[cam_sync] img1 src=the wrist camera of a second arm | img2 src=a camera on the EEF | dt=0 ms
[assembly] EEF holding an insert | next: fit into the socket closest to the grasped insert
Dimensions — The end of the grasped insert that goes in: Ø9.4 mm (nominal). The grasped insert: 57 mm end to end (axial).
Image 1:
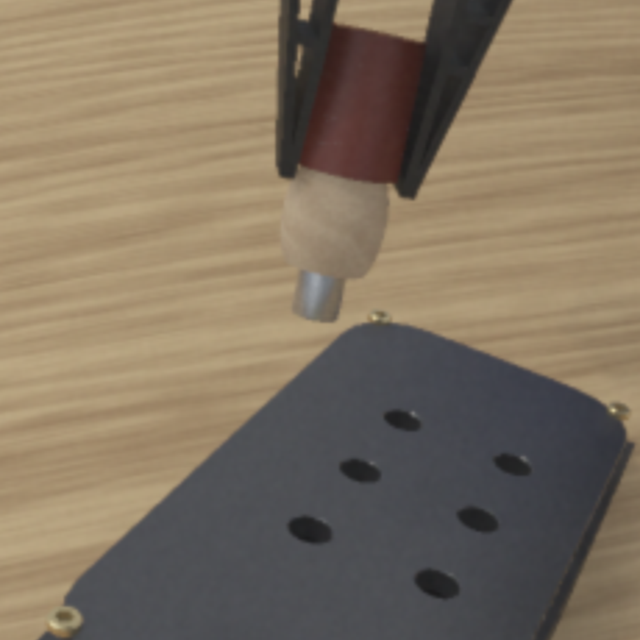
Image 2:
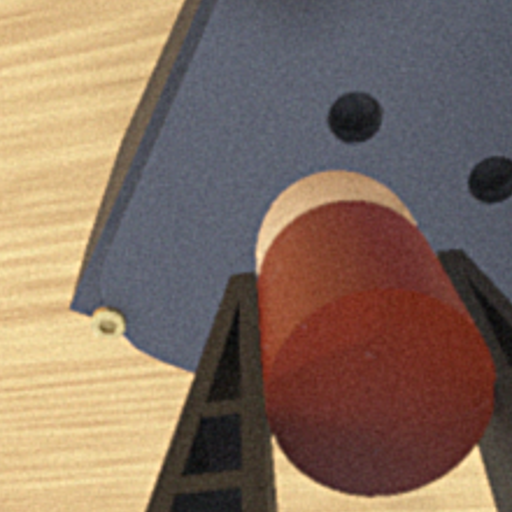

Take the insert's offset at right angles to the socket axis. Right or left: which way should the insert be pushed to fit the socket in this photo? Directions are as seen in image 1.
It should be pushed to the right.
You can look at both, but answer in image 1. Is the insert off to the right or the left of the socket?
It's off to the left.
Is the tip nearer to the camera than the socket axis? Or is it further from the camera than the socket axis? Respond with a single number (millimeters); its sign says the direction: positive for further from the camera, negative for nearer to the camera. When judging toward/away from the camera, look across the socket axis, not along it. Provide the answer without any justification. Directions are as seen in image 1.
4.0
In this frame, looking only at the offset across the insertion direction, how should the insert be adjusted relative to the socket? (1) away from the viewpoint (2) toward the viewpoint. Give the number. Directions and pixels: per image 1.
2
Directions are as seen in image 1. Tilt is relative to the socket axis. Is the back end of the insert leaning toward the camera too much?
No
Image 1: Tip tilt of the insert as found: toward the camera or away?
As found, the tip is tilted 11° toward the camera.
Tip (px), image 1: (314, 315)
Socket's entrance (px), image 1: (310, 529)
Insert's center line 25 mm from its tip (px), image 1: (339, 192)
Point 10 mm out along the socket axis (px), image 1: (320, 490)
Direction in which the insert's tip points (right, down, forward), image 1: [-0.16, 0.86, 0.48]
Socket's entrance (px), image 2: (355, 118)
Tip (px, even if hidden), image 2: (325, 212)
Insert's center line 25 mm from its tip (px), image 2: (344, 274)
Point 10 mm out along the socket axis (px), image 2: (360, 141)
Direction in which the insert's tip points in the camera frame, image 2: [-0.09, -0.37, 0.93]
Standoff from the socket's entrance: 47.0 mm
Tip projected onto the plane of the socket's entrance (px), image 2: (309, 90)
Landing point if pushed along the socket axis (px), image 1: (272, 509)
